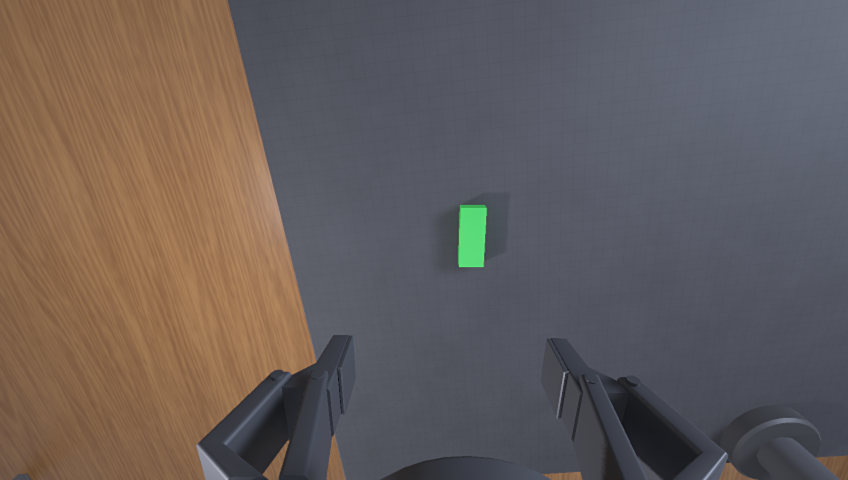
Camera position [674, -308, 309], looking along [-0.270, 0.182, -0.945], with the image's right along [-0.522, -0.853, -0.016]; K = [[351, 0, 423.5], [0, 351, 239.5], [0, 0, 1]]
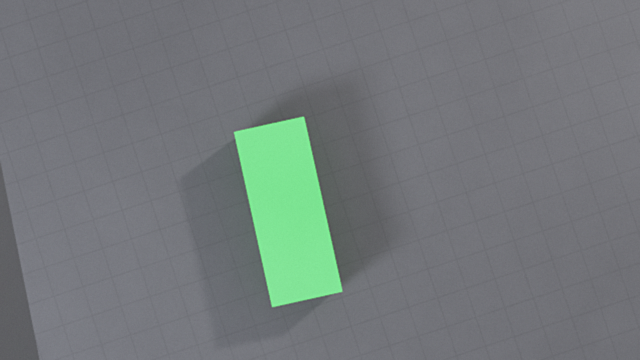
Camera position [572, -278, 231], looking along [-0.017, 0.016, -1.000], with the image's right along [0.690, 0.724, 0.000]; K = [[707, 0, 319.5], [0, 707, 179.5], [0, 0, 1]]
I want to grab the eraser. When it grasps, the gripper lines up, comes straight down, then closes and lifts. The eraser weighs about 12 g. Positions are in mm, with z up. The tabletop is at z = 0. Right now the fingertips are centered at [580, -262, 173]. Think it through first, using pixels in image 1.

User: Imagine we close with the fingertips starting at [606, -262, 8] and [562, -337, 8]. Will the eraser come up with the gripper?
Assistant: Open fingertips: [424, 217] and [523, 216]
Their height above the table: 8 mm
Way in: clear.
The fingers overlap it by 5 mm from their tips.
Width at the pads: 21 mm
Once gripped, the pads press on it head-on.
Weight: about 12 g
Center of mass: [471, 236], 19 mm horizontally from the middle of where it's gripped
The pads can hold that.
Answer: Yes.
